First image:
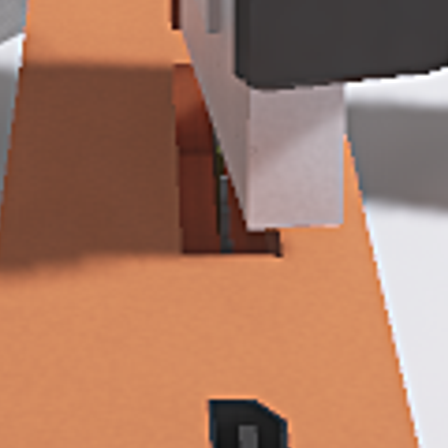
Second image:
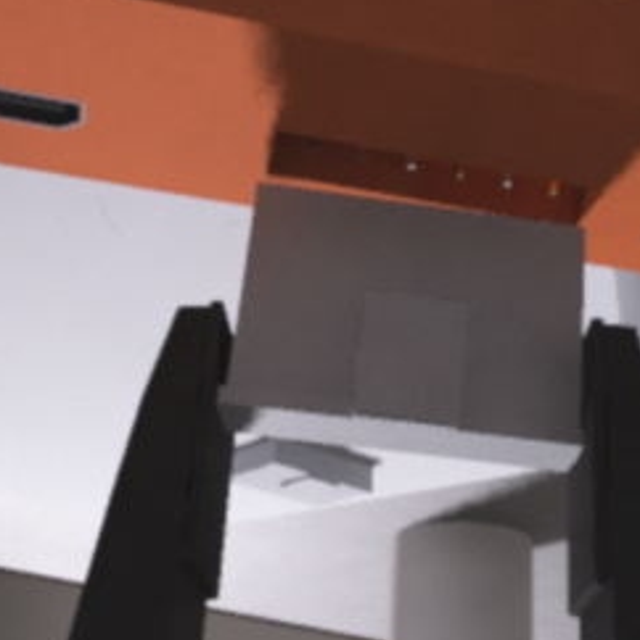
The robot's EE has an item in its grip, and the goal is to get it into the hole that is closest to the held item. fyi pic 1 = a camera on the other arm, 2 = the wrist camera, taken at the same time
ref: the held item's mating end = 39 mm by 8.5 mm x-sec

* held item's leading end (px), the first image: x=253, y=120
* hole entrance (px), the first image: x=221, y=150
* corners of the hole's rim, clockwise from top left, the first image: x=172, y=63, x=254, y=63, x=282, y=256, x=181, y=255
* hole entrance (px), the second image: x=435, y=182
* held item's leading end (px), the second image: x=418, y=221
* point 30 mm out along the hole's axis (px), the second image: x=426, y=415
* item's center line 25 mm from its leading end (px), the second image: x=401, y=413
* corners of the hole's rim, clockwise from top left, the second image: x=277, y=130, x=605, y=191, x=575, y=228, x=265, y=173
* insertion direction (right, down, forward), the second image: [0.04, -0.94, 0.34]
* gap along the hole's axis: 3.9 mm
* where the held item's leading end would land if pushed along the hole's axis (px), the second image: x=420, y=194
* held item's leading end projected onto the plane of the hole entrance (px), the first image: x=253, y=155
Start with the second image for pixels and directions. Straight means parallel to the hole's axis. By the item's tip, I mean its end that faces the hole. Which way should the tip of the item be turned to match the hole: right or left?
Left
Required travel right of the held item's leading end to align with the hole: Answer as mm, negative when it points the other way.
1.8
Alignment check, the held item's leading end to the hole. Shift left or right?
right
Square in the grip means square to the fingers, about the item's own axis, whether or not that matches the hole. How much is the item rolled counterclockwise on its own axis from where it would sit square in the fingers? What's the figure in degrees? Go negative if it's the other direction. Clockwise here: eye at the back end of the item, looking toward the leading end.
-6
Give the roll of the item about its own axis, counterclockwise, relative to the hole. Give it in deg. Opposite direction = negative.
7
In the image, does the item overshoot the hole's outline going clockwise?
No.
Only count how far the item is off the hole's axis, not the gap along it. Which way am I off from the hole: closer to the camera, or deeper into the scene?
Deeper into the scene.
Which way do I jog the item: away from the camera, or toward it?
toward
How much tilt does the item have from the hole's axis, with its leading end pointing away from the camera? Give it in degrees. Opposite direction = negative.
0
